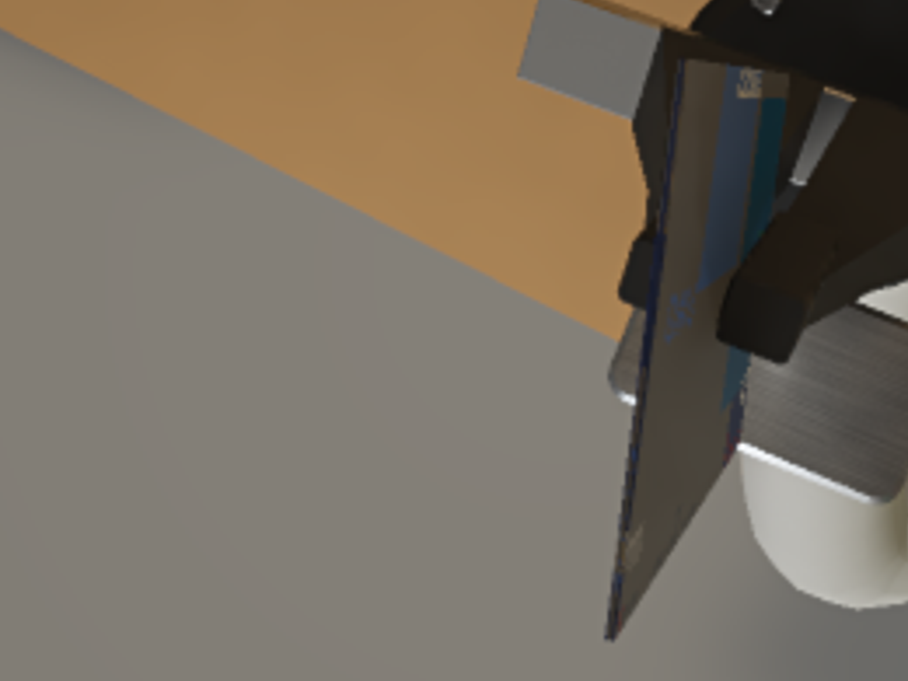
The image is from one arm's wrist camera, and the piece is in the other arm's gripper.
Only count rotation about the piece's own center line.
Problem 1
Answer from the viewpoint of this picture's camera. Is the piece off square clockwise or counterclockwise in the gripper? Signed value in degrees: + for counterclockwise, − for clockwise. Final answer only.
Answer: 13
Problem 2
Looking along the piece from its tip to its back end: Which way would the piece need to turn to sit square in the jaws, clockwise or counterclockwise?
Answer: Clockwise
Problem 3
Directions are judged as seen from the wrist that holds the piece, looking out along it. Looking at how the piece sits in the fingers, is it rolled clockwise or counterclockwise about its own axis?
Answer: Clockwise
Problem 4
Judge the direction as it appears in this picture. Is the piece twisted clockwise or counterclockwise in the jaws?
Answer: Counterclockwise
